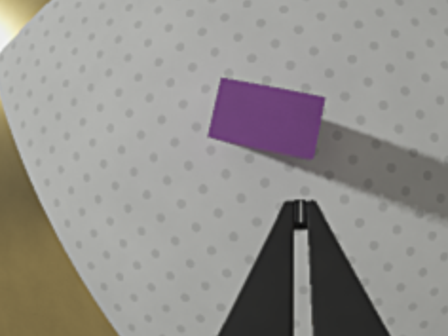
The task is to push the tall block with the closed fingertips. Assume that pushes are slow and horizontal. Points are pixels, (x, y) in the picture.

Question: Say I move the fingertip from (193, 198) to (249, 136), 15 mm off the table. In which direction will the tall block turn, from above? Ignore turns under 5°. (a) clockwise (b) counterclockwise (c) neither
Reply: a
